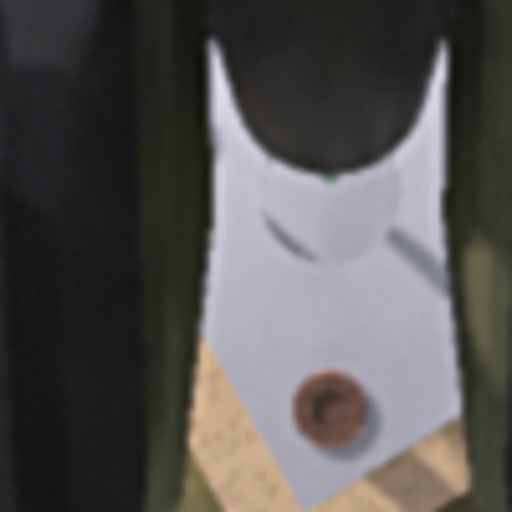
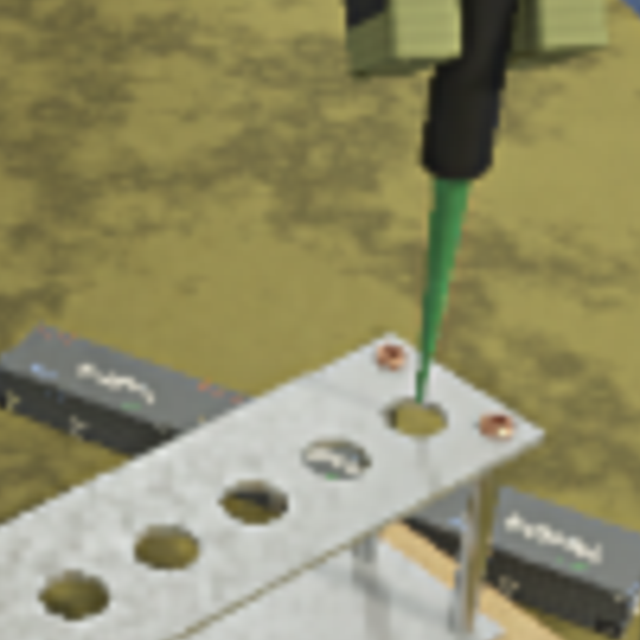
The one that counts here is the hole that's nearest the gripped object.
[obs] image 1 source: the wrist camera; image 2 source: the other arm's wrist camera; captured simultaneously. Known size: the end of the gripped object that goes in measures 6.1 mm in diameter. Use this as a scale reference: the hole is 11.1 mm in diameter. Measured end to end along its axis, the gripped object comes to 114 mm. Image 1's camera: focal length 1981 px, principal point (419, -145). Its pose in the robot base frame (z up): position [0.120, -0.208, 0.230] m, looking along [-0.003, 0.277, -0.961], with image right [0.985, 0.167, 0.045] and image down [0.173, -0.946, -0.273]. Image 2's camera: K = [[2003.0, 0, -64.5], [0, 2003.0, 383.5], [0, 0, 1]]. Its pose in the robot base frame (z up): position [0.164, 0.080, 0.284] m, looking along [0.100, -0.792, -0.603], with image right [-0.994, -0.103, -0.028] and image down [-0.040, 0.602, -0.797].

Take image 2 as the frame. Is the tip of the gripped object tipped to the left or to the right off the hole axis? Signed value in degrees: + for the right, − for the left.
0
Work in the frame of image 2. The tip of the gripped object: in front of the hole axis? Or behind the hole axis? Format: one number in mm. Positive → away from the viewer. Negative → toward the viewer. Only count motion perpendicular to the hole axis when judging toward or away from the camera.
-1
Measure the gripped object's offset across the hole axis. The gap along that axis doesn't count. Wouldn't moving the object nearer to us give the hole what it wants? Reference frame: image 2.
No
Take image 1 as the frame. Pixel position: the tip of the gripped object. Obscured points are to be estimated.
(330, 176)
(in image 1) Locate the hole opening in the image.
(330, 192)
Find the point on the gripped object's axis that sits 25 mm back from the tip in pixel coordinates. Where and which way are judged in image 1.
(330, 131)
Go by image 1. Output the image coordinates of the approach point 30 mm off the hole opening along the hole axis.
(331, 140)
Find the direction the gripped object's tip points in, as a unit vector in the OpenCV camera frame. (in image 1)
[-0.04, 0.27, 0.96]
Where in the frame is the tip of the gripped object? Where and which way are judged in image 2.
(418, 401)
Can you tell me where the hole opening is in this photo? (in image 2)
(415, 417)
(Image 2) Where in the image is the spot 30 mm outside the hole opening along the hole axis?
(436, 269)
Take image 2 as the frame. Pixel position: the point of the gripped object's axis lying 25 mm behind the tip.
(437, 277)
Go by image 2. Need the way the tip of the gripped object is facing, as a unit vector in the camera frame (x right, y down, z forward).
[0.03, 0.80, 0.60]
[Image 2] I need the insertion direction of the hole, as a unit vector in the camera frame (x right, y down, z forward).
[0.03, 0.80, 0.60]
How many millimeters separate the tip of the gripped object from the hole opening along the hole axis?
4 mm
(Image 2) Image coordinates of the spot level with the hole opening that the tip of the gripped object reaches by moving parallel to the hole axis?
(416, 420)
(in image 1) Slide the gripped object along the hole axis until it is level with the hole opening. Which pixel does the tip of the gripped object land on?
(330, 182)
